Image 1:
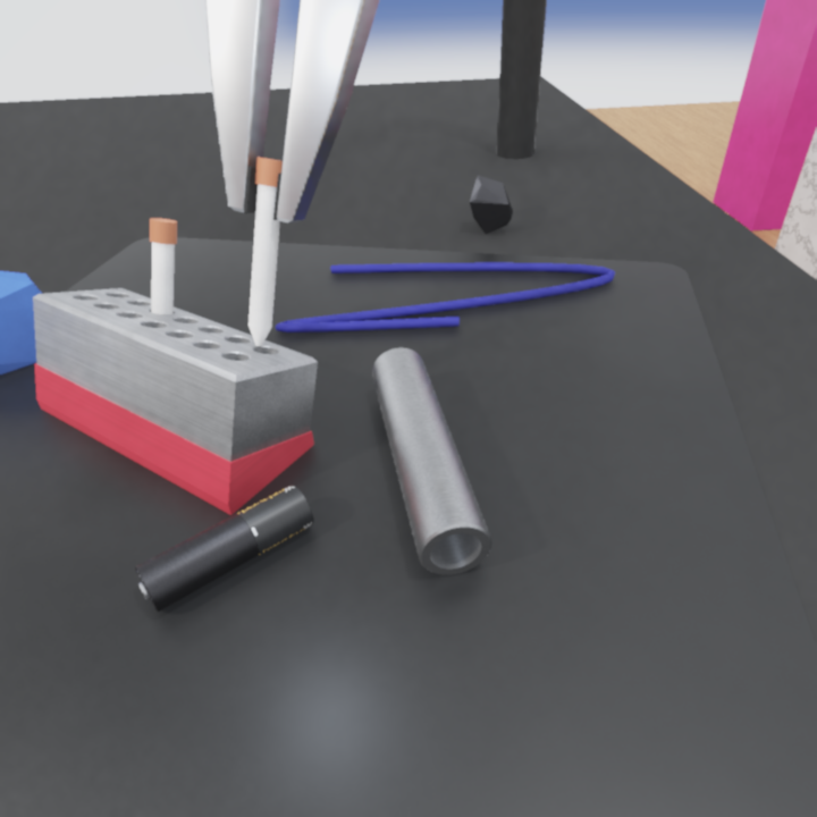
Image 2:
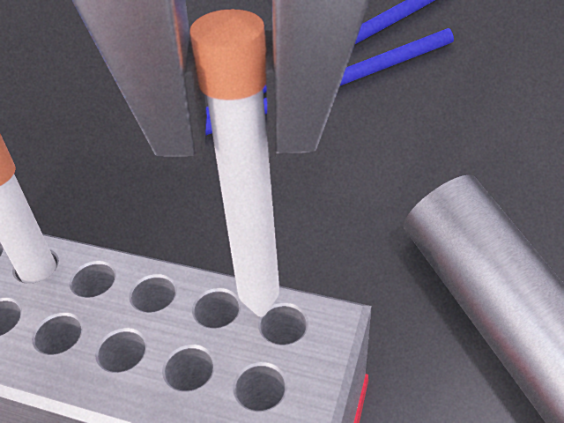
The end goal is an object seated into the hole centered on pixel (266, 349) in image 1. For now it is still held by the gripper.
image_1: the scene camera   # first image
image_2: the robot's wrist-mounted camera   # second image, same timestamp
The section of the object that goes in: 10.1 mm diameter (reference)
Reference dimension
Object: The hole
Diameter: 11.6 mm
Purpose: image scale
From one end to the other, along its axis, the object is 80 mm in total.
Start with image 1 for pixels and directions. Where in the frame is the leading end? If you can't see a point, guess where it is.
(258, 345)

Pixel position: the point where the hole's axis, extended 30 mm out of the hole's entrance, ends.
(271, 283)

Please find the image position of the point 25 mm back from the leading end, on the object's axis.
(262, 291)

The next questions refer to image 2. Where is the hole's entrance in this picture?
(283, 323)

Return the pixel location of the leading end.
(261, 312)

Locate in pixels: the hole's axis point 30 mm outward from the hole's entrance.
(276, 243)

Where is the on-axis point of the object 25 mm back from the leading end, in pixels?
(253, 247)

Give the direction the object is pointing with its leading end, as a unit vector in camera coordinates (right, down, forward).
[0.05, 0.70, 0.71]

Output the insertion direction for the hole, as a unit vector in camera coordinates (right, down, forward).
[0.05, 0.70, 0.71]

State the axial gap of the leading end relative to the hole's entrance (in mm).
0.1

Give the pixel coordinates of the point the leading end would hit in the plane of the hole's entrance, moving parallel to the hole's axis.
(261, 312)

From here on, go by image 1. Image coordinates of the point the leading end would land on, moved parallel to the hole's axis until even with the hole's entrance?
(258, 345)

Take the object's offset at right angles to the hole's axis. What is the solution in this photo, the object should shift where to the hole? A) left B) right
B

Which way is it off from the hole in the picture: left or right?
Left

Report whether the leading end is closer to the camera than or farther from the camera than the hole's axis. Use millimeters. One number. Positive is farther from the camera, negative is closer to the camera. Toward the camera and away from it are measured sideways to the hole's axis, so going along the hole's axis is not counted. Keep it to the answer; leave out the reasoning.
5.5

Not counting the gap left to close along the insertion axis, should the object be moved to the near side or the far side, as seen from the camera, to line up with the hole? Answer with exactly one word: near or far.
near

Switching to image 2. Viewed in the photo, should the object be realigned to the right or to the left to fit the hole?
Right
